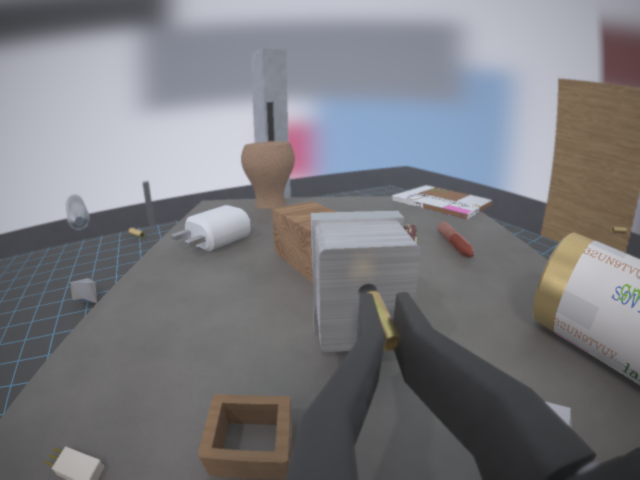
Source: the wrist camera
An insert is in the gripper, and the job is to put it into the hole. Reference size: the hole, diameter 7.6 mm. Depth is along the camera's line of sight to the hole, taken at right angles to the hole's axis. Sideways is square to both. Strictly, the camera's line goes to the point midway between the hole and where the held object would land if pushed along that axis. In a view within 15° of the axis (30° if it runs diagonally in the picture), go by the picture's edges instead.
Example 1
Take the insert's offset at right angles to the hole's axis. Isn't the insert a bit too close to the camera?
Yes

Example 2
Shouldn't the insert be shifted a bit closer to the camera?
No

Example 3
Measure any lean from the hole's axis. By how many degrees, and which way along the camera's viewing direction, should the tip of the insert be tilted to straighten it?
8° away from the camera

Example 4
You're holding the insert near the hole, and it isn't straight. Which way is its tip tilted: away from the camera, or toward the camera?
toward

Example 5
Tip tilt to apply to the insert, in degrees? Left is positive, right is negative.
-3°
